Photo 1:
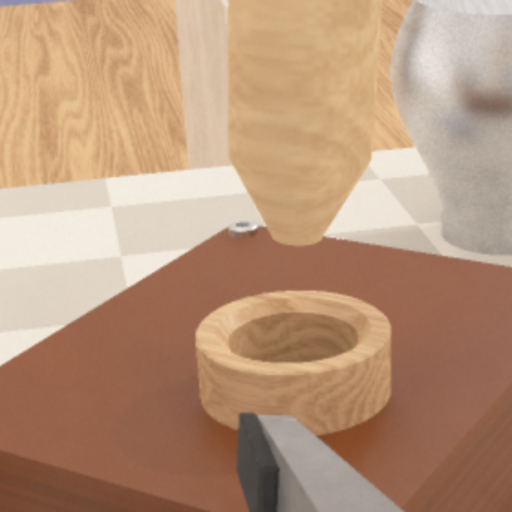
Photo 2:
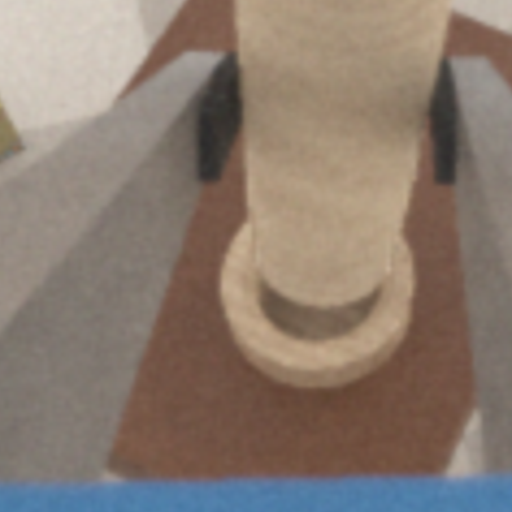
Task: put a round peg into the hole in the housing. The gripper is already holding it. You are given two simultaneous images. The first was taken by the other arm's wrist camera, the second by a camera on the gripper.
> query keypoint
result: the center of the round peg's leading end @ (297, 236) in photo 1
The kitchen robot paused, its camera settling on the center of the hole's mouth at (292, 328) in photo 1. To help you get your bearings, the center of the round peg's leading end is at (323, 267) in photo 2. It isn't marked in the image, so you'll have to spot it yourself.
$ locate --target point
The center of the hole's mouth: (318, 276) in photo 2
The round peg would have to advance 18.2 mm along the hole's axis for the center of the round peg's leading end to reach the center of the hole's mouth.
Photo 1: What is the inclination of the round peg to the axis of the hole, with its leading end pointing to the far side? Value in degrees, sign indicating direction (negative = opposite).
1

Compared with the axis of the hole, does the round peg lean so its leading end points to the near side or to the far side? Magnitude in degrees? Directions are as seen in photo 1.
Far side, 1°

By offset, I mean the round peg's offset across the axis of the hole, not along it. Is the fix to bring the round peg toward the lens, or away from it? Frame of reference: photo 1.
Away from the lens, 5.1 mm.

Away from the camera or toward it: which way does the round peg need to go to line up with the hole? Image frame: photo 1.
away

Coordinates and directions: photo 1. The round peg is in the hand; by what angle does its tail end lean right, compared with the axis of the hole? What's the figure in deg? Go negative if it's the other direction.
4
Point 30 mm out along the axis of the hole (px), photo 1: (285, 153)
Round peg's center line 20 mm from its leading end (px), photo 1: (301, 109)
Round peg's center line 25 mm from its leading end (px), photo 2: (327, 207)
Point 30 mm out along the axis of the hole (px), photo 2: (309, 209)
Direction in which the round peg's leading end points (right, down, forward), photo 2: [-0.18, 0.45, 0.87]
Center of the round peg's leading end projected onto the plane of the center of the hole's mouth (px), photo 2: (327, 304)
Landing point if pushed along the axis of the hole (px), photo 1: (301, 341)

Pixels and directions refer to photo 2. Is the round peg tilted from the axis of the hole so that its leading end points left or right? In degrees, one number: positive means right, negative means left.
-4

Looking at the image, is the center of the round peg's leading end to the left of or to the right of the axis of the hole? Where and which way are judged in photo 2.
Right

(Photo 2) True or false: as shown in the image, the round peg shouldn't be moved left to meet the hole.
False

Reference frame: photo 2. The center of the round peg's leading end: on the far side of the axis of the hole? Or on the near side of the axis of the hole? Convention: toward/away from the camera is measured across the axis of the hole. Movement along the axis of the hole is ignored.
Near side

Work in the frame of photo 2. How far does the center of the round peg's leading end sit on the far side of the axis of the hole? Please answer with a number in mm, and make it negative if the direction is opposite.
-5.2
